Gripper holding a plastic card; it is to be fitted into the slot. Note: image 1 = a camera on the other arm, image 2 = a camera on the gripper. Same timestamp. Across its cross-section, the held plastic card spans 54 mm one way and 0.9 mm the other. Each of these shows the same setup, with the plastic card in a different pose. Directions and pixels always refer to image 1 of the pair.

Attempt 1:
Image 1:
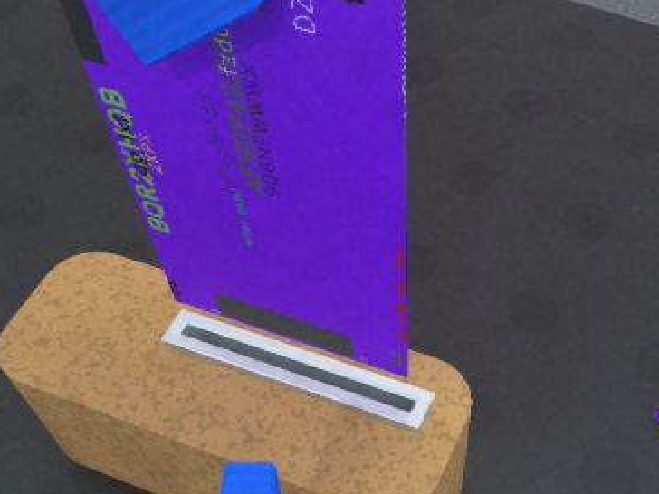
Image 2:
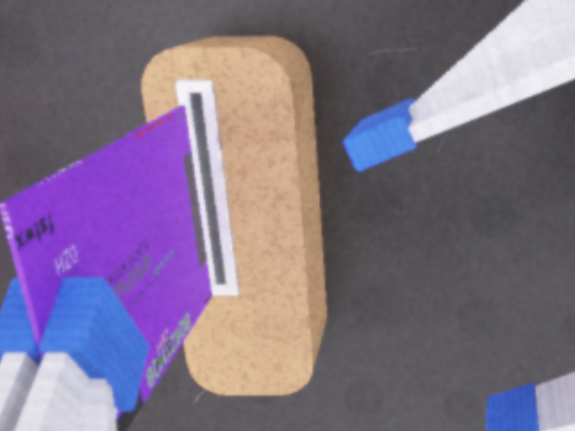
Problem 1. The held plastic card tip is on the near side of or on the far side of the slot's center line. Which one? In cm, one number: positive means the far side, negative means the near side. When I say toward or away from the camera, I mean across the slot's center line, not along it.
0.00
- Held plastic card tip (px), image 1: [288, 337]
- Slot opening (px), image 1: [294, 364]

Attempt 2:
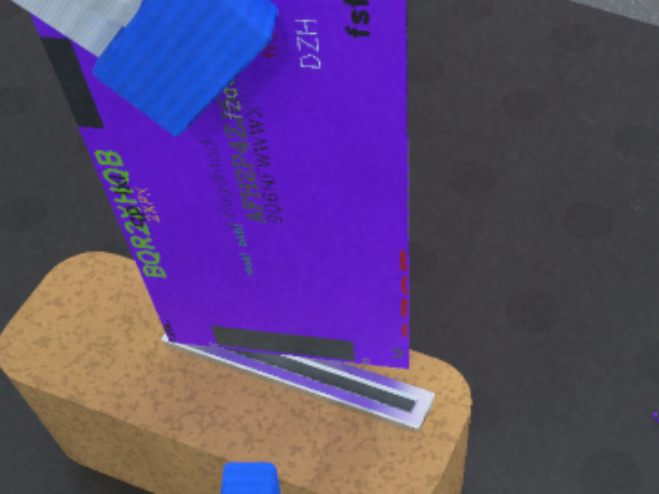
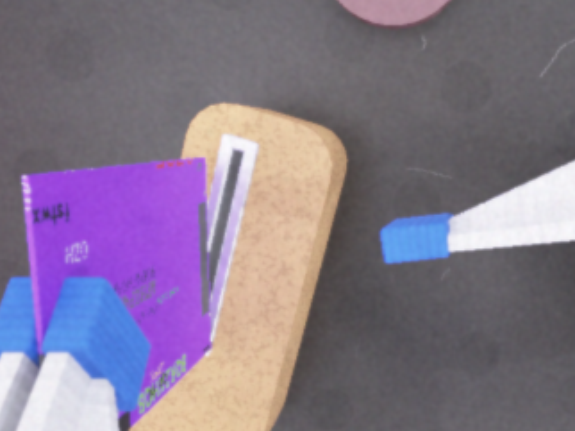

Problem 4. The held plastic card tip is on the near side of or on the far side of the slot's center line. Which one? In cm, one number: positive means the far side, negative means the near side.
0.26
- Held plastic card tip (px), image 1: [287, 354]
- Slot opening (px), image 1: [294, 364]

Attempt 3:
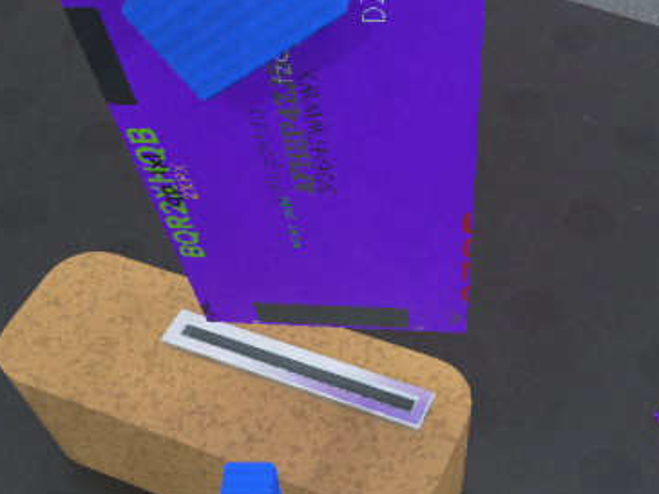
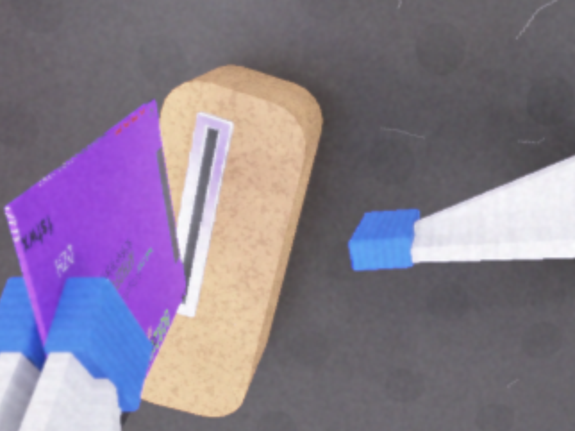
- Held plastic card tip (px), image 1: [335, 325]
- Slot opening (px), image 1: [294, 364]

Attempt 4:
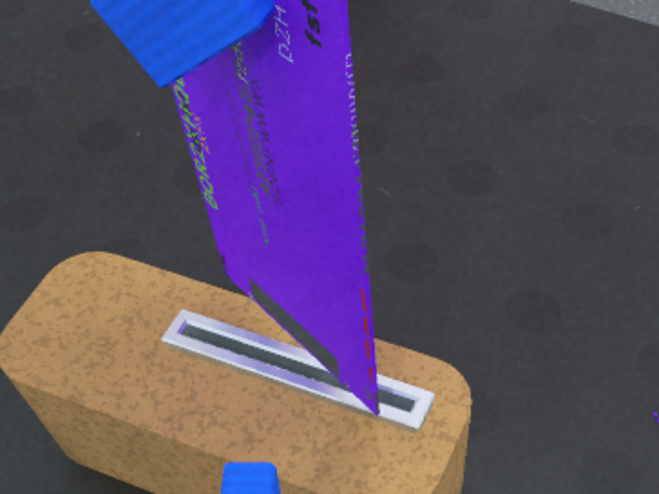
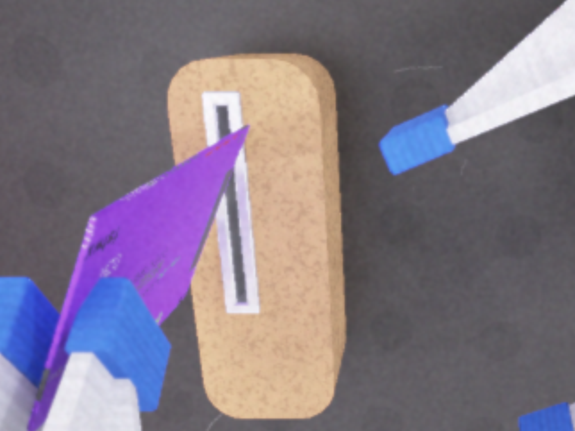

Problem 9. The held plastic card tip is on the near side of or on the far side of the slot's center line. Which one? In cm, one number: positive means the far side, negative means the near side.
0.33
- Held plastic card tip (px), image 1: [298, 340]
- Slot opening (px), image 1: [294, 364]

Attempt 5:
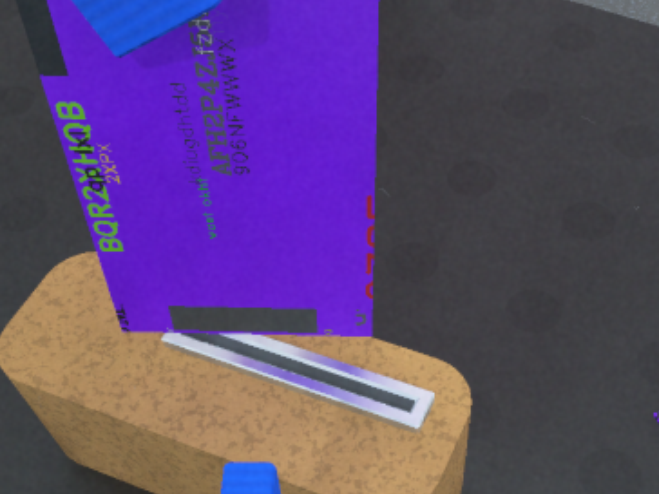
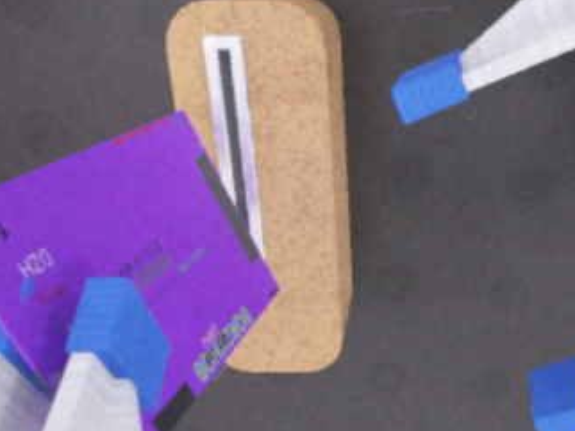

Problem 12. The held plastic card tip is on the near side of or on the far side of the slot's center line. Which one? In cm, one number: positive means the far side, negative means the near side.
0.73
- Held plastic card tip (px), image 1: [247, 333]
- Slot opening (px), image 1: [294, 364]

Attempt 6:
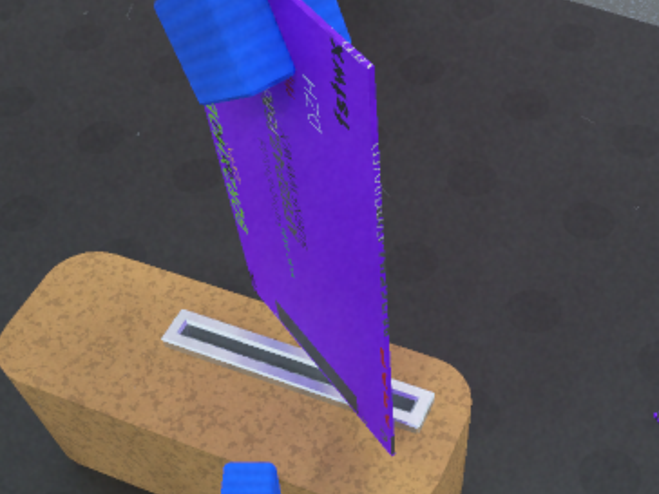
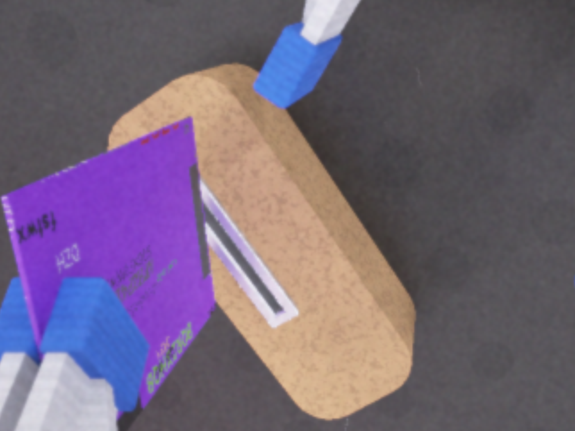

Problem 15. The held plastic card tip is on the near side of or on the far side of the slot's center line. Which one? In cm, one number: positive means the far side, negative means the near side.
-0.40
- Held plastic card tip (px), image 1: [320, 367]
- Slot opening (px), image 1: [294, 364]
